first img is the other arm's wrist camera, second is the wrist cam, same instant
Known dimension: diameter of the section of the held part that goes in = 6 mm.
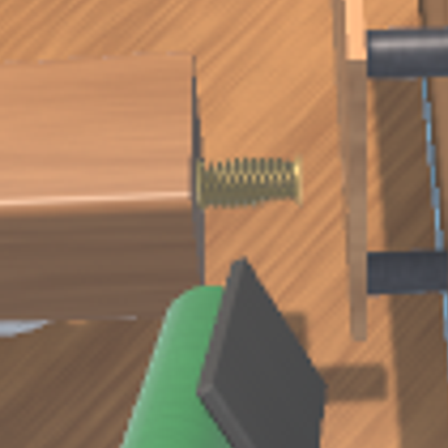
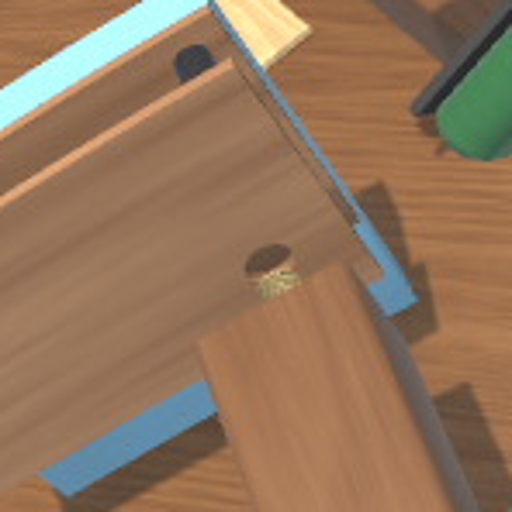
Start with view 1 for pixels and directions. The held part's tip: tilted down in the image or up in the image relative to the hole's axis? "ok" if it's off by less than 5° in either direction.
ok

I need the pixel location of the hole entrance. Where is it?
(345, 182)

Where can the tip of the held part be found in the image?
(300, 180)

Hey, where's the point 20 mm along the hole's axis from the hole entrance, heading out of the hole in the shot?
(169, 190)

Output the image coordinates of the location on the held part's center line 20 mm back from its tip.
(124, 188)

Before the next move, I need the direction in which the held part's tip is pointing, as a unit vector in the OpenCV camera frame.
[1.00, -0.04, 0.07]

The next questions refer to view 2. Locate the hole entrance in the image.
(269, 263)

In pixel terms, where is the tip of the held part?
(278, 283)

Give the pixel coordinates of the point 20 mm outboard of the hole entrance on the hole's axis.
(312, 369)

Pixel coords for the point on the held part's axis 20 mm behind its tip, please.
(322, 393)

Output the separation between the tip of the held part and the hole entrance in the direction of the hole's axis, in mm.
5.0

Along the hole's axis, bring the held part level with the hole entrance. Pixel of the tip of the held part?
(267, 257)

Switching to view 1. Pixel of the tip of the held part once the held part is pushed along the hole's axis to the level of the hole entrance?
(345, 178)
